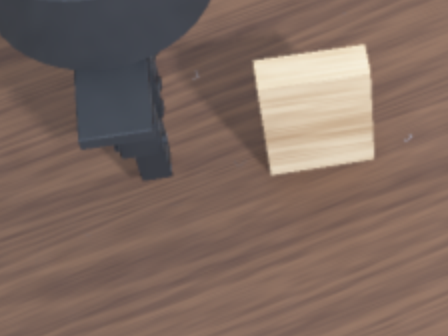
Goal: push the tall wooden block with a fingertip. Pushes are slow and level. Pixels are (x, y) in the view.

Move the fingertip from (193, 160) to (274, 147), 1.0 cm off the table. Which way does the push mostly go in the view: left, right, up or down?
right

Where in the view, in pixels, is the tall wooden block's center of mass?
(316, 112)

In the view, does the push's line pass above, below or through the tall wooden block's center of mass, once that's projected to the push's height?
Through it

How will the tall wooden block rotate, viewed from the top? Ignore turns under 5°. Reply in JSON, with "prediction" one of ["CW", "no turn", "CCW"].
{"prediction": "no turn"}
